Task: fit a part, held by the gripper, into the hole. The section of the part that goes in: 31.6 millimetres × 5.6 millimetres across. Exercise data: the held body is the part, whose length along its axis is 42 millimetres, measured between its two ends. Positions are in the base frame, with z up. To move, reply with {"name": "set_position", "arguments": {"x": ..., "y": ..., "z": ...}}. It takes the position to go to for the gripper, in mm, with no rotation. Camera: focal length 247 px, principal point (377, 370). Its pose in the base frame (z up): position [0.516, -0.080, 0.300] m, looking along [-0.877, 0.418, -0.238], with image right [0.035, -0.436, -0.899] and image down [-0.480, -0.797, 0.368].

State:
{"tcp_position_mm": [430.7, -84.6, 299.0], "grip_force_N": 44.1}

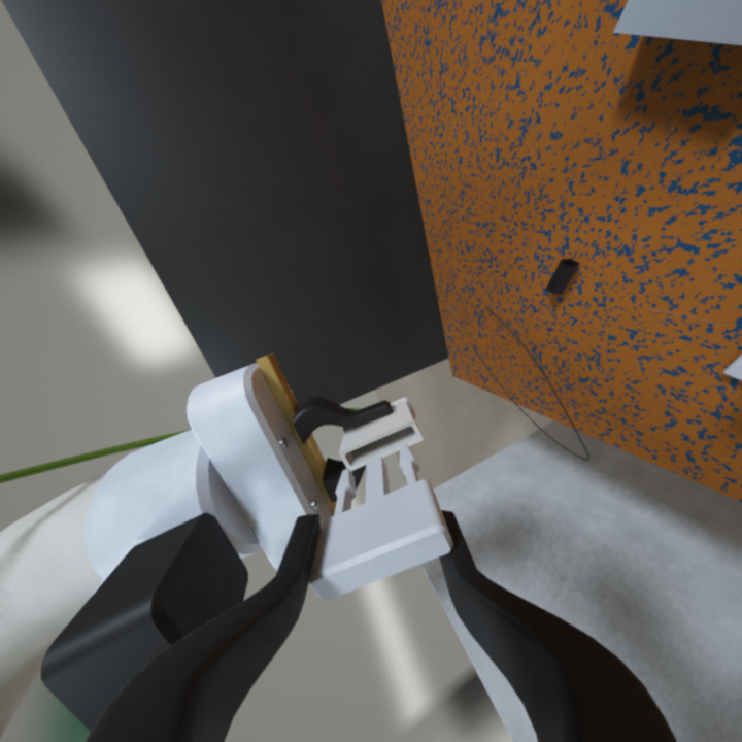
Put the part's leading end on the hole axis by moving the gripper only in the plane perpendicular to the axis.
{"name": "set_position", "arguments": {"x": 431.2, "y": -85.0, "z": 297.0}}
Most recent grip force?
44.1 N
